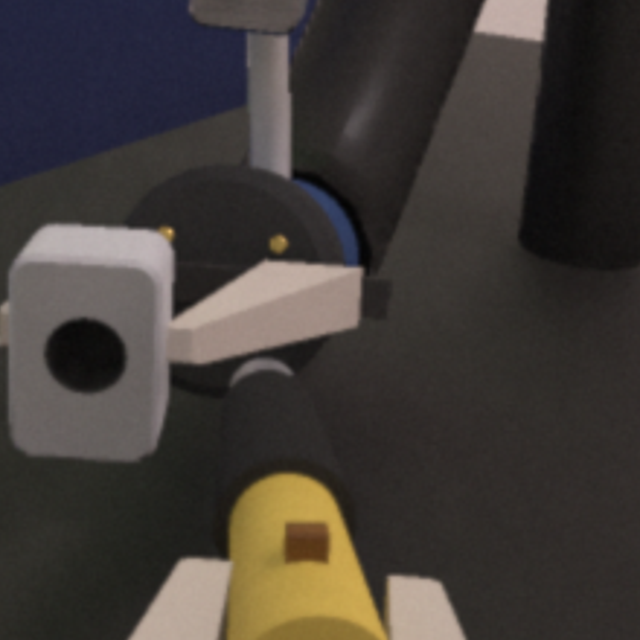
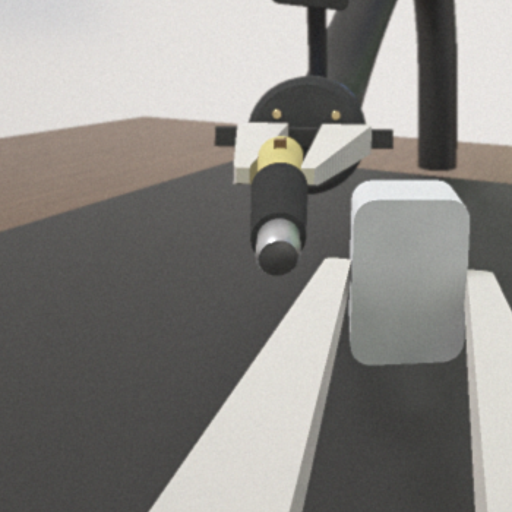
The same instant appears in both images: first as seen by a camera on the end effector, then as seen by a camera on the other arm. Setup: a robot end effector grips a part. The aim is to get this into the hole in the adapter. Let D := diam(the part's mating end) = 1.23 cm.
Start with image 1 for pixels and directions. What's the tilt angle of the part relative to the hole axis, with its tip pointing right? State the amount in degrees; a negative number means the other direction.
-4
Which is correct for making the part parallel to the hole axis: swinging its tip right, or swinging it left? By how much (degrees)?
Right, 4°
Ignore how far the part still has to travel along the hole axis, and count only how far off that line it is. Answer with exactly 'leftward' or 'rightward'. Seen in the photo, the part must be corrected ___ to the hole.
leftward
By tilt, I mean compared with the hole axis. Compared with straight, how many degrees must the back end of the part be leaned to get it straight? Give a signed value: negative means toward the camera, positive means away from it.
+6°
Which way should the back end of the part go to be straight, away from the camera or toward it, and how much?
Away from the camera, 6 degrees.
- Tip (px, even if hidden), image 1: x=262, y=386
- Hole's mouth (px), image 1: x=85, y=356
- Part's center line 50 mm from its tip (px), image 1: x=283, y=515
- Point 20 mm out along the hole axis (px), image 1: x=63, y=405
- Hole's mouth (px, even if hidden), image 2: x=400, y=248
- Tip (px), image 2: x=278, y=258
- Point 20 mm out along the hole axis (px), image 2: x=393, y=223
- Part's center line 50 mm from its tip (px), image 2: x=279, y=191
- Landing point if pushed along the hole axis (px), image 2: x=277, y=261
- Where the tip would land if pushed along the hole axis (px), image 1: x=262, y=381
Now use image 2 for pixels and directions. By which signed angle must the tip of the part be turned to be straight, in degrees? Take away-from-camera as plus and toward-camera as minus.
-5°
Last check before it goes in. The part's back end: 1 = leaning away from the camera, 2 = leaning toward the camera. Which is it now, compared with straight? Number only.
2
